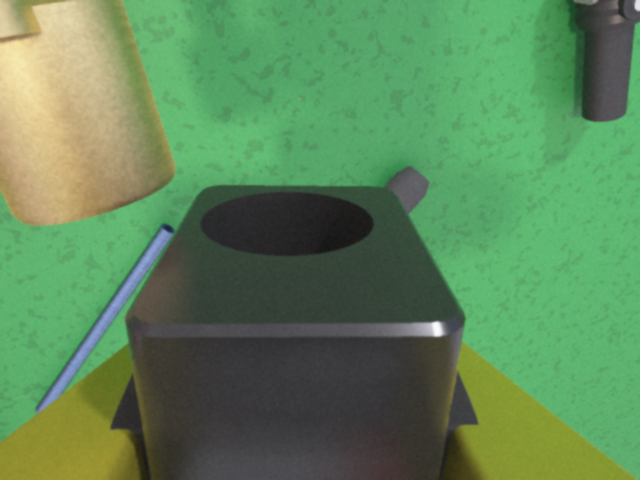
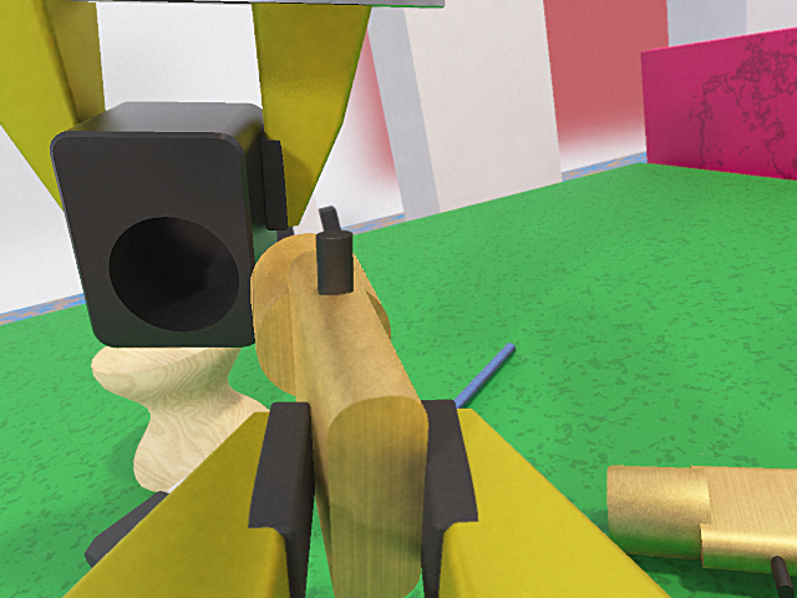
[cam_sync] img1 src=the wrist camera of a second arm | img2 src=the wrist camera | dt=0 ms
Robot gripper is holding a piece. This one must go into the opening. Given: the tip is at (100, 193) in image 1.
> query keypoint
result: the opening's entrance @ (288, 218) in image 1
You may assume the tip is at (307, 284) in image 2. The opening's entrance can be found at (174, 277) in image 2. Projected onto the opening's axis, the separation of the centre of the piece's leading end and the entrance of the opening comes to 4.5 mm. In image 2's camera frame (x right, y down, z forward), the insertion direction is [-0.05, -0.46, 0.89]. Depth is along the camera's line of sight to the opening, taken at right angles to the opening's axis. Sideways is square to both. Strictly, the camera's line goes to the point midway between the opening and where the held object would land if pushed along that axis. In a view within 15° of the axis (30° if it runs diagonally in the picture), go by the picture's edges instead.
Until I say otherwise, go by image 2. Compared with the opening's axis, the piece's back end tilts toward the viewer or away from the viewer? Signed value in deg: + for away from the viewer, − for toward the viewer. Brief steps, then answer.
Tip at (307, 284)
50 mm back along its center line: (345, 407)
If it were straight, that would be at (283, 416)
The difference has a component of 25.3 px toward the viewer
At about 4.99 px/mm, that's 25.3 / 4.99 = 5.1 mm
Its back end leans asin(5.1 / 50) = 6° that way, so its tip points away from the viewer
=> -6
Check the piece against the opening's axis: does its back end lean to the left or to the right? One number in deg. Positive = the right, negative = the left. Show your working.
Tip at (307, 284)
50 mm back along its center line: (345, 407)
If it were straight, that would be at (283, 416)
The difference has a component of 52.7 px to the right
At about 5.91 px/mm, that's 52.7 / 5.91 = 8.9 mm
Its back end leans asin(8.9 / 50) = 10° that way, so its tip points to the left
=> 10
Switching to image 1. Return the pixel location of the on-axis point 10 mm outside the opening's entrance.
(287, 164)
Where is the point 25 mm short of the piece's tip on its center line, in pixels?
(39, 39)
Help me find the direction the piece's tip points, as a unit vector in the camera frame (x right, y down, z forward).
[0.18, 0.89, 0.42]
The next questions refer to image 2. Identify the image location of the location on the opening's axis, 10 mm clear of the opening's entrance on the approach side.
(162, 295)
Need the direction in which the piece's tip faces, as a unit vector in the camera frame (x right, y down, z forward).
[-0.26, -0.43, 0.86]
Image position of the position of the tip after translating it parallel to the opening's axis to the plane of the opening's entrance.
(308, 276)
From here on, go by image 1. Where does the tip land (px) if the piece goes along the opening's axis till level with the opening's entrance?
(104, 217)
